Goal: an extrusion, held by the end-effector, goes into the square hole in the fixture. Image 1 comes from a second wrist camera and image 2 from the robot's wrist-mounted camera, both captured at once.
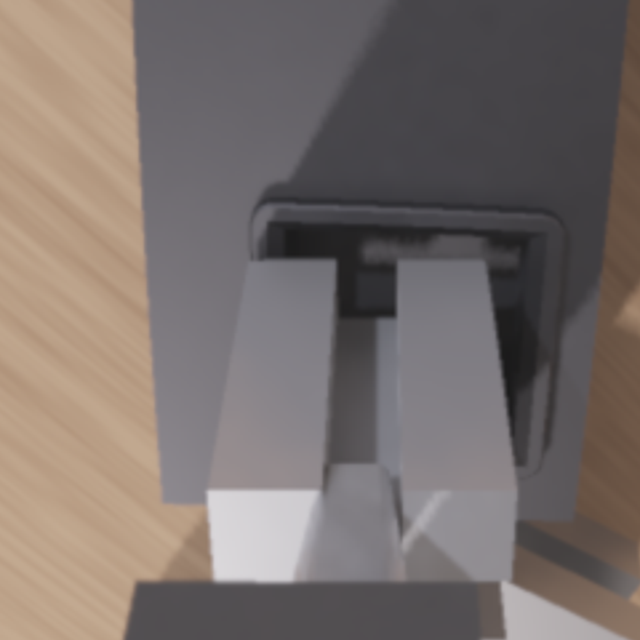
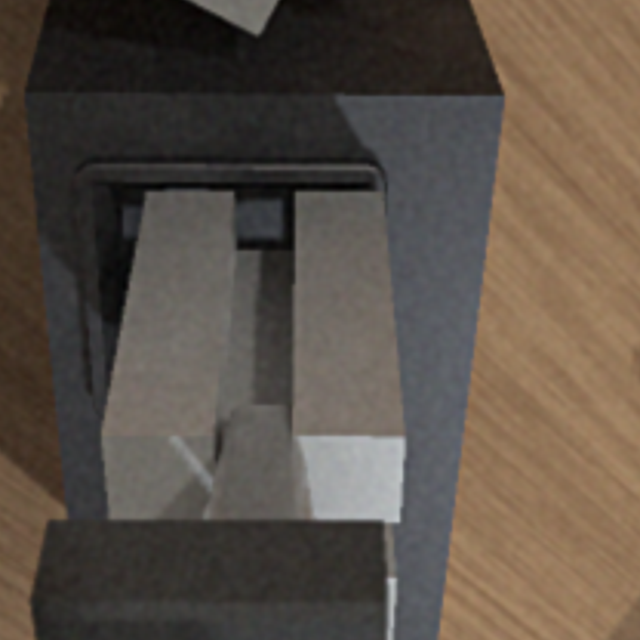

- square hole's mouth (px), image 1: (402, 348)
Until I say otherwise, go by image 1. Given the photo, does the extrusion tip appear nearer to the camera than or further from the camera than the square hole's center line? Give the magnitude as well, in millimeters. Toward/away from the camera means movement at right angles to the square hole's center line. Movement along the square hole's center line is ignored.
2.1 mm further
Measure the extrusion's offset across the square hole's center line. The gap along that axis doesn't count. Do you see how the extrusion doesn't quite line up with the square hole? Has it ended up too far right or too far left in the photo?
It's ended up too far left.
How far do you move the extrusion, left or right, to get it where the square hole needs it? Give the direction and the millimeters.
4.5 mm right
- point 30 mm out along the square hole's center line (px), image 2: (232, 437)
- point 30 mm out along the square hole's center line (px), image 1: (394, 474)
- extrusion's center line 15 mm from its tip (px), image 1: (366, 422)
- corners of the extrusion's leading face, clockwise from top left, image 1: (248, 260), (485, 260), (476, 457), (259, 457)
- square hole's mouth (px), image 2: (232, 302)
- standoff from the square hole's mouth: 0.8 mm
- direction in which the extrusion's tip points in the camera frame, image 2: [0.00, -0.63, 0.78]
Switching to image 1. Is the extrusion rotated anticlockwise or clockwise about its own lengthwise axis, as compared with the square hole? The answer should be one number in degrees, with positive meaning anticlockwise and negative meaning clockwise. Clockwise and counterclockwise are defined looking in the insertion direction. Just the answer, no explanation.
1
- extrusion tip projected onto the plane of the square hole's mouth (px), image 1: (367, 359)
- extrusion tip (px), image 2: (266, 294)
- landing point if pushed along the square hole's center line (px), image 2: (266, 290)
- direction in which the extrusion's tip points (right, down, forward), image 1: [0.00, -0.60, 0.80]
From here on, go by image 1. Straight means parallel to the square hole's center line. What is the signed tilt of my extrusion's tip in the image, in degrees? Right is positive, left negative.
-3°
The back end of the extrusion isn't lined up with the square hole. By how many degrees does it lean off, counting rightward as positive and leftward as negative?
+3°
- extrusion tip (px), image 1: (367, 362)
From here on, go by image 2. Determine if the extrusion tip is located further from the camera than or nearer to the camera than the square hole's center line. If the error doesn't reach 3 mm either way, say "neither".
neither
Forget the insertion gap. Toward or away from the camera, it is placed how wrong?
Too much toward the camera
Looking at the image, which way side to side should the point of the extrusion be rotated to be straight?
Left
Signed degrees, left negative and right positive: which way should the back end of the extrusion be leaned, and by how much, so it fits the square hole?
+2°
